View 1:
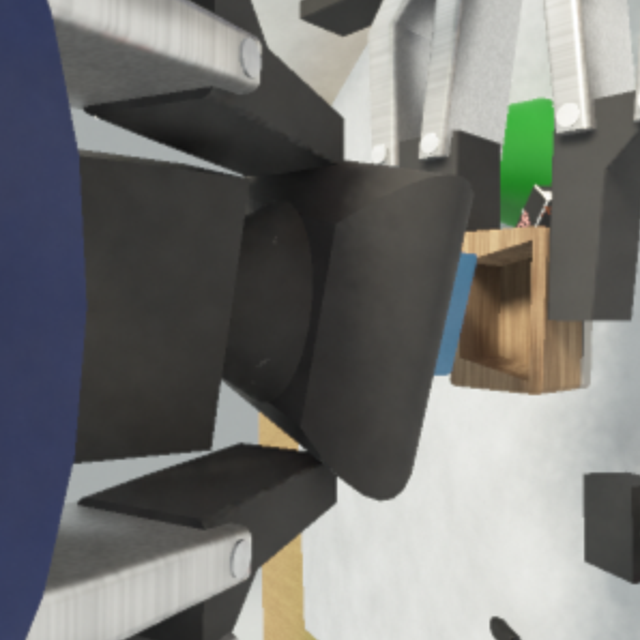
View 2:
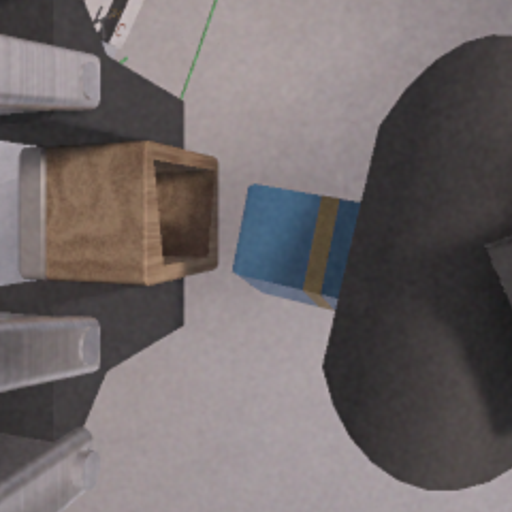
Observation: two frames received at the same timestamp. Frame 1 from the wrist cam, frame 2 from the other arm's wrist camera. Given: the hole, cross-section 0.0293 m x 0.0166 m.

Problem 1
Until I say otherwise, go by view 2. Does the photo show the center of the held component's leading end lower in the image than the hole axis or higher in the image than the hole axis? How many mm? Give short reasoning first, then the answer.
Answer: Tip at [255, 243], hole at [187, 213]
Gap along the axis ≈ 12.0 mm
Pushed straight in, it lands at [186, 242]
Its miss has a component of 28.9 px toward the bottom of the picture
Scale that way ≈ 5.77 px/mm
Offset = 28.9 / 5.77 = 5.0 mm
Answer: 5.0 mm lower

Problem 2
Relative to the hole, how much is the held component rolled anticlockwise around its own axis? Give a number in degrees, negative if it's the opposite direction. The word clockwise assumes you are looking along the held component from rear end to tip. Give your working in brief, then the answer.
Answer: Across its tip, its midline runs from [245, 281] to [264, 206]
Matched to the hole, that would run from [247, 281] to [262, 205]
So it's rolled about 15° clockwise
Answer: -15

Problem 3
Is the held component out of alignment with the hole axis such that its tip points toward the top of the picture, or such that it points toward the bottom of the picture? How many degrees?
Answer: 11° up

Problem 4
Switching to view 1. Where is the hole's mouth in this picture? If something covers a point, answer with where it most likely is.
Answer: [494, 310]

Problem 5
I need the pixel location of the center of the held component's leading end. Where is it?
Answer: [441, 307]

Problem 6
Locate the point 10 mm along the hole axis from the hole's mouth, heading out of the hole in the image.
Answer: [468, 309]

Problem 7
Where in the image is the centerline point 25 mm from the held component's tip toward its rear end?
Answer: [345, 304]

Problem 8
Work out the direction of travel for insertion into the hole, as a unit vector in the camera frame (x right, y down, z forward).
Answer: [0.75, 0.00, 0.66]

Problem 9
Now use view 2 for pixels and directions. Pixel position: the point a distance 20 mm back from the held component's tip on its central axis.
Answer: [381, 270]

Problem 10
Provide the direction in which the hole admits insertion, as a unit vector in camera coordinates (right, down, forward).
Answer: [-0.90, 0.00, 0.44]

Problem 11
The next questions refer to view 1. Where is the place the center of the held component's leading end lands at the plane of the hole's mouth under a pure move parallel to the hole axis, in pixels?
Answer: [473, 308]
